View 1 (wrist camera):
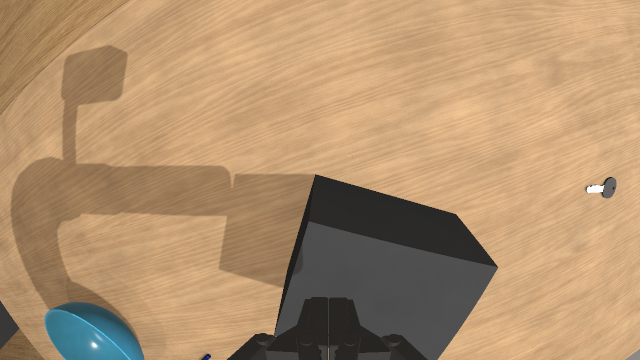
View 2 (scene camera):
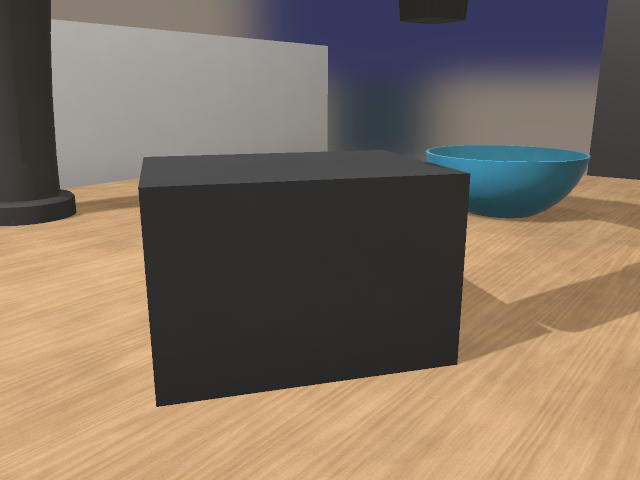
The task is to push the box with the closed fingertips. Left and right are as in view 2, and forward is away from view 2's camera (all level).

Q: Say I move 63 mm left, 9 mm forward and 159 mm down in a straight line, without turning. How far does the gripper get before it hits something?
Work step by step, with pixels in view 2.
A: Path of the gripper's tip: (432, 20) to (282, 372)
Height above the table: 147 mm to -12 mm
After 65 mm, a finger hits the box at (380, 173).
Answer: About 65 mm
